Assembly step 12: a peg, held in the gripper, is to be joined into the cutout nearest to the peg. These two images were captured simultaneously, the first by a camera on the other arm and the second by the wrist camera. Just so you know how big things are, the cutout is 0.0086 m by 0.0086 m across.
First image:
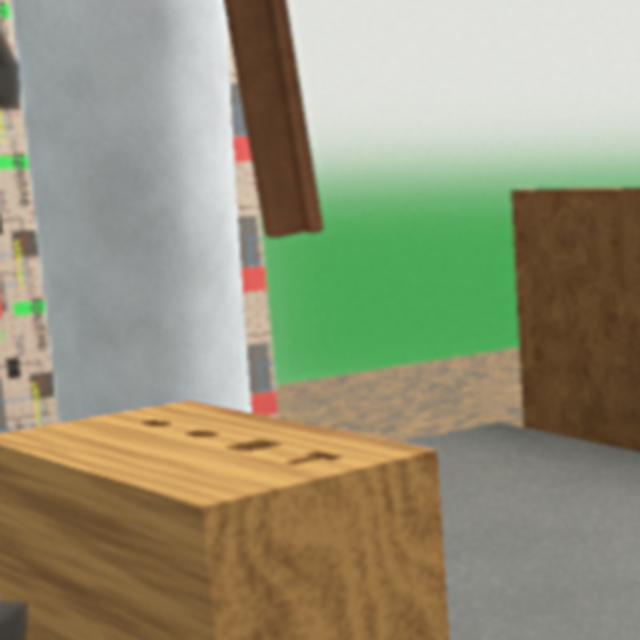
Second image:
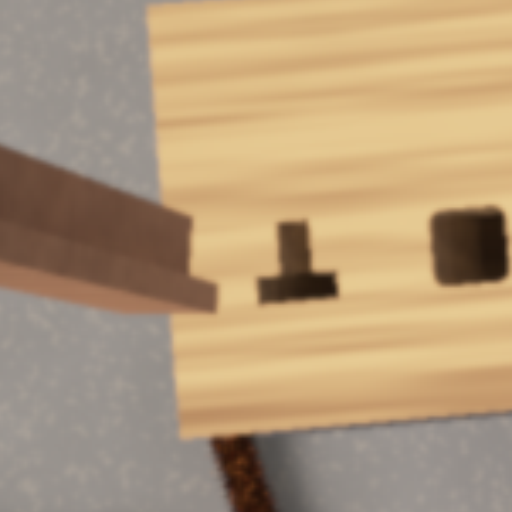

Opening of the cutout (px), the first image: [309, 458]
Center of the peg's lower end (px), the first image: [291, 234]
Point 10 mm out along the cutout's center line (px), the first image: [305, 402]
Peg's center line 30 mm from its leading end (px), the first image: [259, 50]
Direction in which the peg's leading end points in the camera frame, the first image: [0.09, 0.94, 0.32]
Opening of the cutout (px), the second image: [295, 261]
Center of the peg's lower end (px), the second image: [174, 265]
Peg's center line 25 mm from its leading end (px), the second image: [38, 225]
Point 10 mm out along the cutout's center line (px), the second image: [269, 261]
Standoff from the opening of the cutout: 39.0 mm
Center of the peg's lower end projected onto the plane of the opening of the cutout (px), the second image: [295, 261]
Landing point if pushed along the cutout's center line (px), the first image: [310, 458]
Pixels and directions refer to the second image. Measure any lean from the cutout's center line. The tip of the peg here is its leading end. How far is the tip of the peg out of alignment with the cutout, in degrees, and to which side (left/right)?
3.7 degrees, right
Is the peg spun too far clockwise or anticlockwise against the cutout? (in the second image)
clockwise
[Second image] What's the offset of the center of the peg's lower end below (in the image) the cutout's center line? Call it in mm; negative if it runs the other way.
0.0
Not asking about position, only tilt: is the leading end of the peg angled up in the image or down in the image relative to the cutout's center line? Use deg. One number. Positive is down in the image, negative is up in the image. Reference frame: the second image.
+7.2
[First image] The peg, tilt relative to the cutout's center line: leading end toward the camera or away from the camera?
Away
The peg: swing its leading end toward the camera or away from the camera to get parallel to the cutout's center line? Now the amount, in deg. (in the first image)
Toward, 6.6°
